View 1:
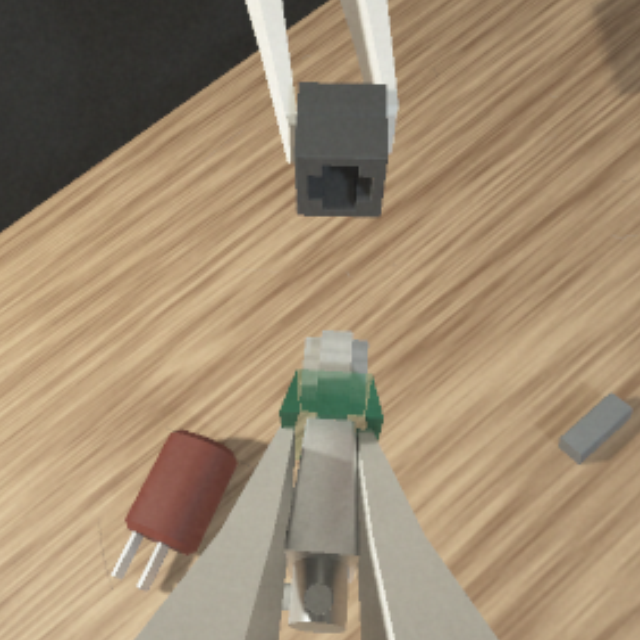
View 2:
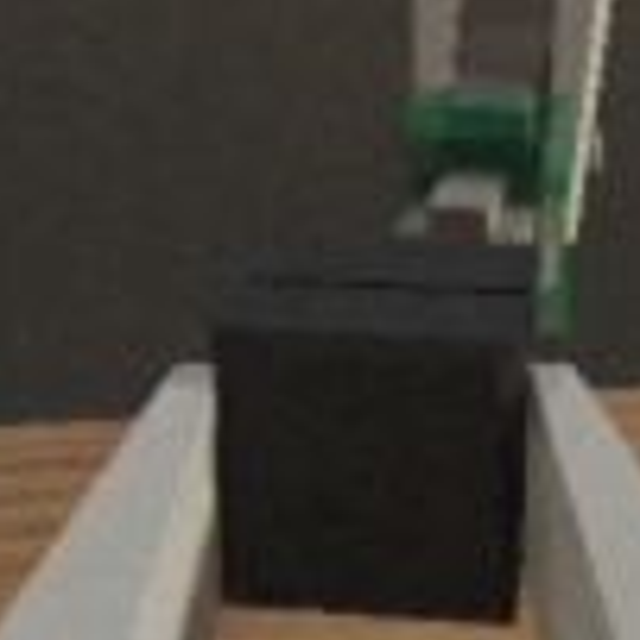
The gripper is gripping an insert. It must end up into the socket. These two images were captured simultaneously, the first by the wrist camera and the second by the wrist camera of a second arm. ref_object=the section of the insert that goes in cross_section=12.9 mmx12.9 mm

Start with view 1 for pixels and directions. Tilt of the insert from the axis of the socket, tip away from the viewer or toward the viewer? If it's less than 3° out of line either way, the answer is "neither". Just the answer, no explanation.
neither
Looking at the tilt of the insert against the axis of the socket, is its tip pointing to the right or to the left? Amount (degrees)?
2.5° right
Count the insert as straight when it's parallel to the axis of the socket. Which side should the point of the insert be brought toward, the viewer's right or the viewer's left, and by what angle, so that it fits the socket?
The viewer's left, 2.5°
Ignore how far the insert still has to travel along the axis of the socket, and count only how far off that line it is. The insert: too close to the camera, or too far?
Too far
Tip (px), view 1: (336, 345)
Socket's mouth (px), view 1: (339, 189)
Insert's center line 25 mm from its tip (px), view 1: (328, 460)
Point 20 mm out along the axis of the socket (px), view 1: (338, 261)
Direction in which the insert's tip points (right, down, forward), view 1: [0.07, -0.89, 0.45]
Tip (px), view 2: (457, 266)
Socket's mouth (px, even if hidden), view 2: (408, 359)
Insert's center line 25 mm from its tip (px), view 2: (489, 201)
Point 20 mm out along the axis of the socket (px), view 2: (437, 281)
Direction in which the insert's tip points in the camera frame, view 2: [-0.19, 0.23, -0.95]
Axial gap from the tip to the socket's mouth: 38 mm
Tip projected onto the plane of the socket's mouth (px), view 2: (407, 409)
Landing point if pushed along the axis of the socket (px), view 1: (339, 201)
